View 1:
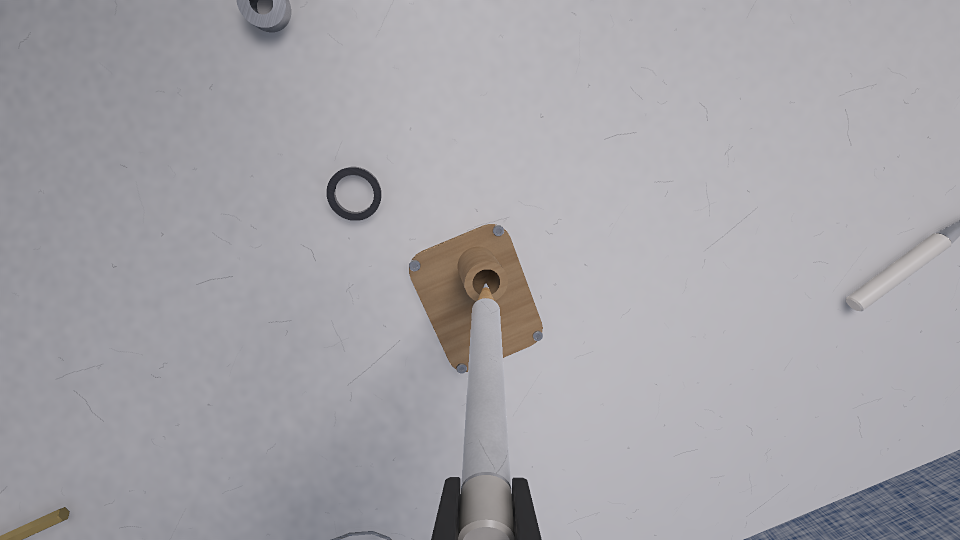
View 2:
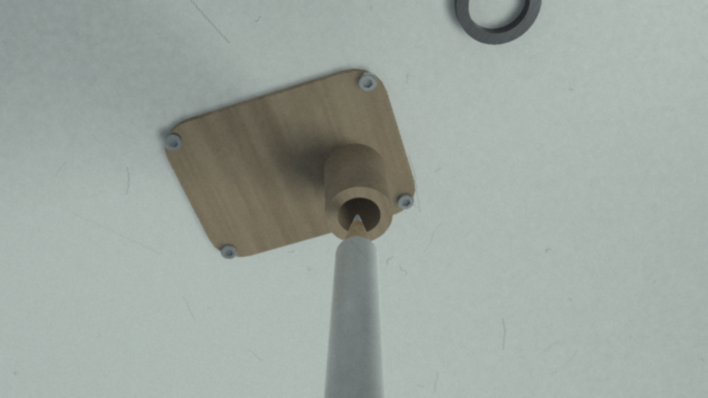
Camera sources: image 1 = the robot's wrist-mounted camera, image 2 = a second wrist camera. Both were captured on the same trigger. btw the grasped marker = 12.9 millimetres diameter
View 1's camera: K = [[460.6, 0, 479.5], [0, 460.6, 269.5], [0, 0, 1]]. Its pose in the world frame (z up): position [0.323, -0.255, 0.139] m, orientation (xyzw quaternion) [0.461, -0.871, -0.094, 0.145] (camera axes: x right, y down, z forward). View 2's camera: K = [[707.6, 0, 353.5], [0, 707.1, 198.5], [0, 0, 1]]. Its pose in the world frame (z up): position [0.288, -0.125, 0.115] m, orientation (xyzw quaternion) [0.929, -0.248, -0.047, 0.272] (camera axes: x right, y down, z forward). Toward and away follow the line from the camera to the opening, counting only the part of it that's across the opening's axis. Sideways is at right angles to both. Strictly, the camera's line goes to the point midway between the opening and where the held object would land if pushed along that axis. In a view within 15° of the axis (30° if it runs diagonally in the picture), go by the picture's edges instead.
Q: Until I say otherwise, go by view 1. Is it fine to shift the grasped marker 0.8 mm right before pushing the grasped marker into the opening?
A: No. Tilt the grasped marker's tail end 11 degrees right, pivoting on its leading end. Then make that move, and guide it straight in.
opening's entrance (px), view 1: (486, 282)
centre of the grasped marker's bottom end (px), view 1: (485, 284)
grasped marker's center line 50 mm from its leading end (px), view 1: (485, 331)
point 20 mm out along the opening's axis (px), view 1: (493, 296)
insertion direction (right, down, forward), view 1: [-0.16, -0.30, 0.94]
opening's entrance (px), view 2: (359, 215)
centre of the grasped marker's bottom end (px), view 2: (357, 216)
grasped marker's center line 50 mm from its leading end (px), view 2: (356, 287)
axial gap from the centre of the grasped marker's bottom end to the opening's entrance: 1.3 mm
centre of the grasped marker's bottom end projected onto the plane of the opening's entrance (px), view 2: (357, 214)
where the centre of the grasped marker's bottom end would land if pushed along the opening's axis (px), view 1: (485, 283)

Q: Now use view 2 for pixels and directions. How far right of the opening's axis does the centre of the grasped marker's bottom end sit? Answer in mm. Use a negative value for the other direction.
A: -0.6
